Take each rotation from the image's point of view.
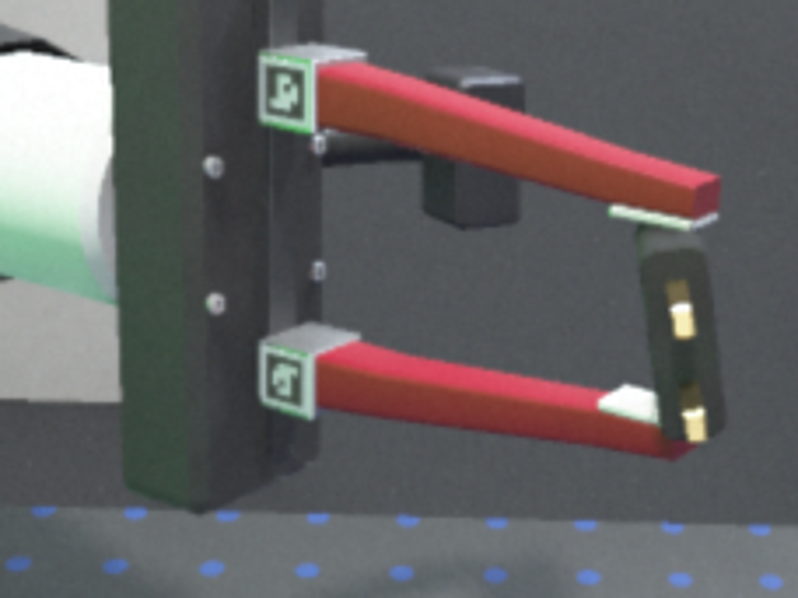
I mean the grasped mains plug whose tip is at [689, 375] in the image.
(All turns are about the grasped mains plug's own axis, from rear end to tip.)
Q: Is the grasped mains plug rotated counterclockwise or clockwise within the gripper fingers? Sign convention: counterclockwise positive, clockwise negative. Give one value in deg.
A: +11
